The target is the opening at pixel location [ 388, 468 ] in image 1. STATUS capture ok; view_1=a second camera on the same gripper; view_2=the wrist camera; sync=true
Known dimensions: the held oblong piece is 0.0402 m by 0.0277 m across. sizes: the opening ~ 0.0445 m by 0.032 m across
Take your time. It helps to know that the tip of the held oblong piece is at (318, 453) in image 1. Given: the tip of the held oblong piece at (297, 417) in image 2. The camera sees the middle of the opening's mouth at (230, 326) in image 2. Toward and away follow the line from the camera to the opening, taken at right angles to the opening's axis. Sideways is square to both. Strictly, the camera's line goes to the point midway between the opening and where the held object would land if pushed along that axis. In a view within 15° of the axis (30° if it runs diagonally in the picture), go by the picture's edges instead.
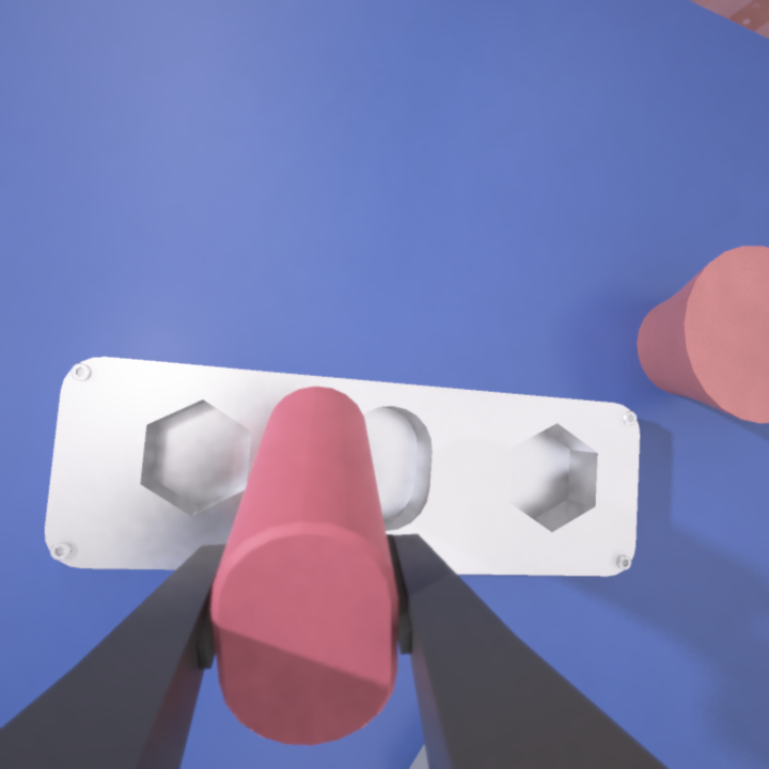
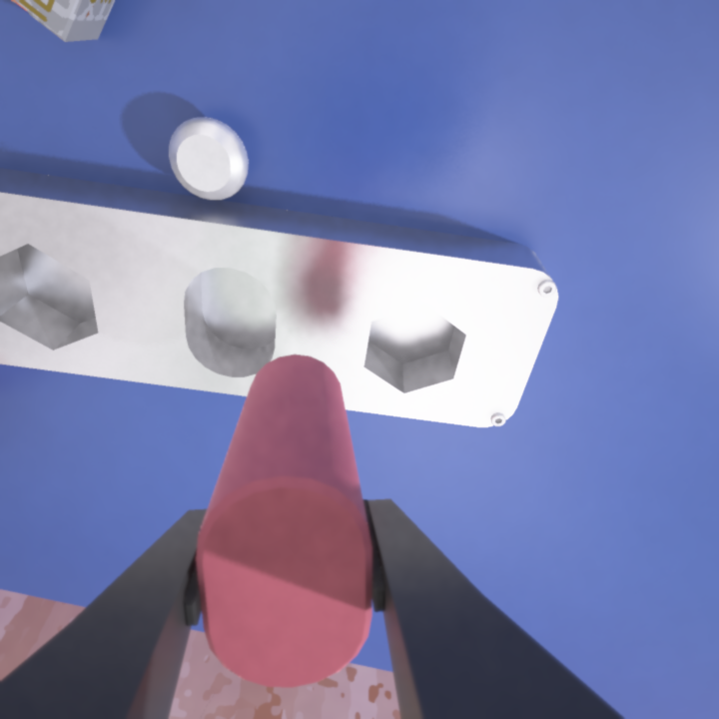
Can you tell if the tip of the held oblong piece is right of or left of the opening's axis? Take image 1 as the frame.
left
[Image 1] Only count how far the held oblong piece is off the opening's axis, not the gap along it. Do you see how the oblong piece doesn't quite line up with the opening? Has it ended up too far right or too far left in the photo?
It's ended up too far left.
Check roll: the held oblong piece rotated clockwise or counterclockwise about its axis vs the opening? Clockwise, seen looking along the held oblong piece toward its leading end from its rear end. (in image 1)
counterclockwise
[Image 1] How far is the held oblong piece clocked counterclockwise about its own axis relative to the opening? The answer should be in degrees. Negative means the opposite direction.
7.6
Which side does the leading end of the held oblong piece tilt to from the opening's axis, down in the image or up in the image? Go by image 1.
up
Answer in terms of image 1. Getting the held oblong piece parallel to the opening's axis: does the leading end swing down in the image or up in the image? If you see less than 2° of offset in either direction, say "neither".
down
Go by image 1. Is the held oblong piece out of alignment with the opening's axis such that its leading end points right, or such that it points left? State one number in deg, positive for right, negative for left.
6.6
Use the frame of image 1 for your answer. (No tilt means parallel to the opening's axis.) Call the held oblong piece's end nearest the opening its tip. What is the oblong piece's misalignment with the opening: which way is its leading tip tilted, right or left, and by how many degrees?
Right, 6.6 degrees
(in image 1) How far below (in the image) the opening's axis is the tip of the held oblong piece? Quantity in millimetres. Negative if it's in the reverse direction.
-8
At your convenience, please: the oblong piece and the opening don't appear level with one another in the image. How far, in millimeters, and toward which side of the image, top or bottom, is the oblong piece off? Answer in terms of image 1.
Toward the top, 8 mm
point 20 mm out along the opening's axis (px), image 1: (402, 473)
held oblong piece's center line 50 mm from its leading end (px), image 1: (312, 552)
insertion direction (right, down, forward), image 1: [-0.22, 0.06, 0.97]
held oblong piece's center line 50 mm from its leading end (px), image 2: (291, 507)
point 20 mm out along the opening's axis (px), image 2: (214, 357)
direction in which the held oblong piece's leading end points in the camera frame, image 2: [-0.09, -0.26, 0.96]
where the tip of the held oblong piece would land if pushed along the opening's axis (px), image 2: (312, 351)
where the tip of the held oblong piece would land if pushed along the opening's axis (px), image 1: (307, 446)
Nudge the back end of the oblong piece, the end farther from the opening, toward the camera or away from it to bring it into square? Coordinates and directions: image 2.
Away from it
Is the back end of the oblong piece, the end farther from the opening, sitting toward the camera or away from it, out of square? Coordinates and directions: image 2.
Toward the camera
